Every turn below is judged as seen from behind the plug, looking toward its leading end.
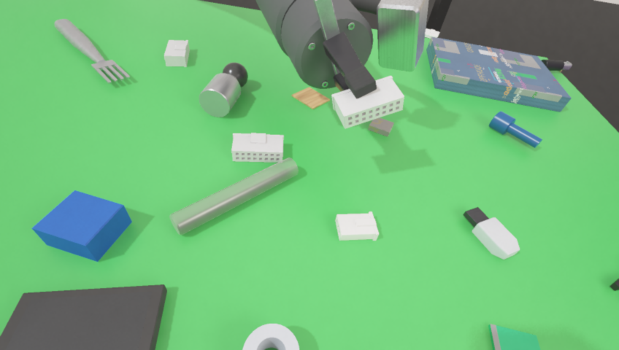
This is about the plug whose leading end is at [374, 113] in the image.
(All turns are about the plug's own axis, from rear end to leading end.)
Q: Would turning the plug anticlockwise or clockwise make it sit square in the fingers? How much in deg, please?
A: Clockwise, 9°
